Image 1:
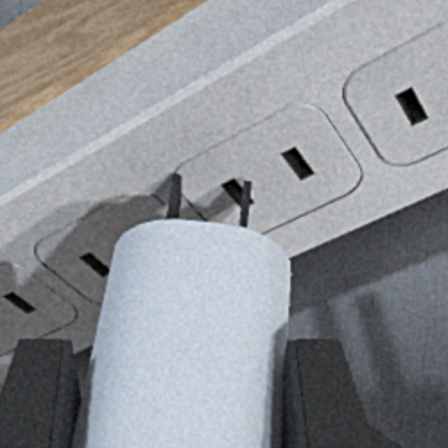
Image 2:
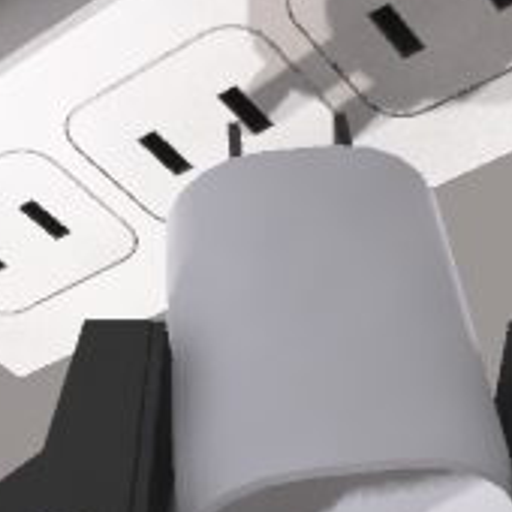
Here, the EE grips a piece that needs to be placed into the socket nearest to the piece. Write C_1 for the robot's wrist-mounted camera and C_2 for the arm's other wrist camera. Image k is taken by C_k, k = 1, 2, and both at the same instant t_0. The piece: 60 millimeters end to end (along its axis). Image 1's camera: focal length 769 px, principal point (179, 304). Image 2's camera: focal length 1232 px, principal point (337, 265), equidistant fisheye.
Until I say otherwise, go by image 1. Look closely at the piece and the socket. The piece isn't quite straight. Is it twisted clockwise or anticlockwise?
clockwise
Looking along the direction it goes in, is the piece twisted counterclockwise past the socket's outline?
No.
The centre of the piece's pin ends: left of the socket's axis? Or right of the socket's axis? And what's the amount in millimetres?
Left, 10.2 mm
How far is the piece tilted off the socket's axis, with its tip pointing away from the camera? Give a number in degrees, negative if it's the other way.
-5
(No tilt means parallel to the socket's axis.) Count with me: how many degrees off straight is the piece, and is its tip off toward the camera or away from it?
5 degrees, toward the camera.
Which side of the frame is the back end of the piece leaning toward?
Left
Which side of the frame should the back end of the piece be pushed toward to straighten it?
Right
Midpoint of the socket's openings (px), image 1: (267, 179)
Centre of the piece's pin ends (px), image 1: (212, 187)
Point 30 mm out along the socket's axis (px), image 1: (283, 305)
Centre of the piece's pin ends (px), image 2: (286, 136)
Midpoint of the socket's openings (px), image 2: (204, 132)
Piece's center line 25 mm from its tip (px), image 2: (309, 277)
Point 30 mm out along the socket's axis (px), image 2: (180, 323)
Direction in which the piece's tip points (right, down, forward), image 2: [-0.13, -0.68, 0.73]
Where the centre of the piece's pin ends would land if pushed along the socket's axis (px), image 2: (287, 128)
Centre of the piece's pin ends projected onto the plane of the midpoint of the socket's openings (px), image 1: (212, 182)
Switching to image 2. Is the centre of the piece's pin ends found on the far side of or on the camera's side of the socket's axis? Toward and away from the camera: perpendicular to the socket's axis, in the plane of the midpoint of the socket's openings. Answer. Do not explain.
Camera's side
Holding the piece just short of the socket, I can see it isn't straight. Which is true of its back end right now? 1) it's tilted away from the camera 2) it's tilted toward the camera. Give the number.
2
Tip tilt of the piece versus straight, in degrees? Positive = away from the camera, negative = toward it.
+7°
